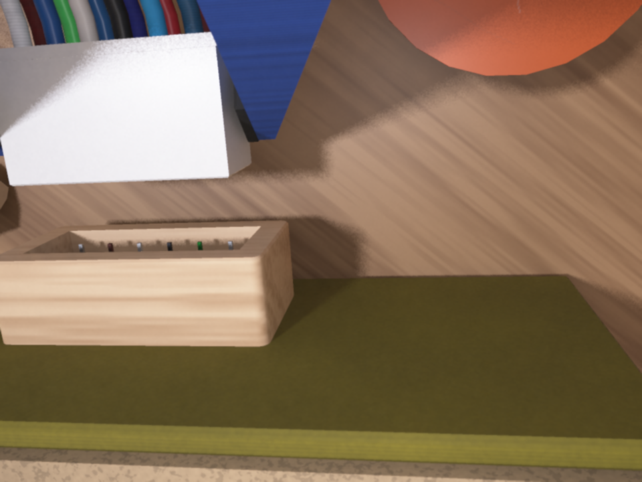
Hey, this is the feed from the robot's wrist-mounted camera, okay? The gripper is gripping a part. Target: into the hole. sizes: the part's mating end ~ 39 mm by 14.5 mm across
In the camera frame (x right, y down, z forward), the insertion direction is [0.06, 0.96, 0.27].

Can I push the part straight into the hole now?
Yes. It's lined up and straight, so slide it straight in.
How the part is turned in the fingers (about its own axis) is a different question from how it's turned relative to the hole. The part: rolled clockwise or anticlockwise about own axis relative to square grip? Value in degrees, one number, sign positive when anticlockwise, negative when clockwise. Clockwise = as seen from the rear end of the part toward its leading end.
-8
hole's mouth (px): (146, 239)
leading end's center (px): (135, 175)
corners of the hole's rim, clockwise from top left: (22, 253), (69, 230), (260, 226), (239, 249)
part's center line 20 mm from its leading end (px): (118, 58)
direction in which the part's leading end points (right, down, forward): [0.06, 0.96, 0.27]
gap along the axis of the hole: 12.0 mm
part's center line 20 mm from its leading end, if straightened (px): (118, 57)
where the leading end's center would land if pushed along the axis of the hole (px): (145, 239)
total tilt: 0°
